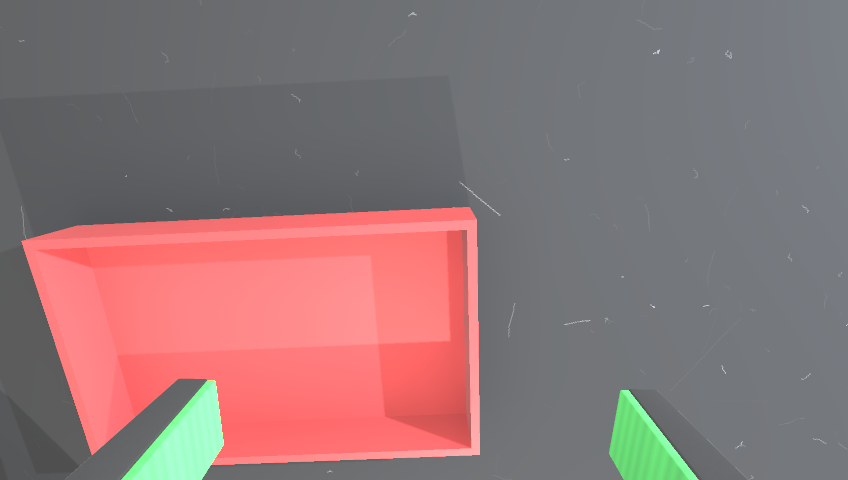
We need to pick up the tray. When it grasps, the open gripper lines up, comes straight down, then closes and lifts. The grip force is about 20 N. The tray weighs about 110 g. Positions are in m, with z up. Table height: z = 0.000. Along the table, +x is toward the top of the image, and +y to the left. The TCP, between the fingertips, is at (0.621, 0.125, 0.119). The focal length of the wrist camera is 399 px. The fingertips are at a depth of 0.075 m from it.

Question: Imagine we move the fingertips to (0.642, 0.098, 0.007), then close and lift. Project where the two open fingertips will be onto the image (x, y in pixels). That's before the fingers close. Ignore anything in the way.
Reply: (399, 200) and (565, 204)

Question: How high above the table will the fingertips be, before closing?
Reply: 0.007 m

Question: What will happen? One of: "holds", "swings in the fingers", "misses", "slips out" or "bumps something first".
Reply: bumps something first

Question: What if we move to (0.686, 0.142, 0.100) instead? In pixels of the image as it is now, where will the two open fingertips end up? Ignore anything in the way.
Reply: (132, 53) and (521, 64)

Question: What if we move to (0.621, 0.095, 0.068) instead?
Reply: (397, 300) and (635, 306)
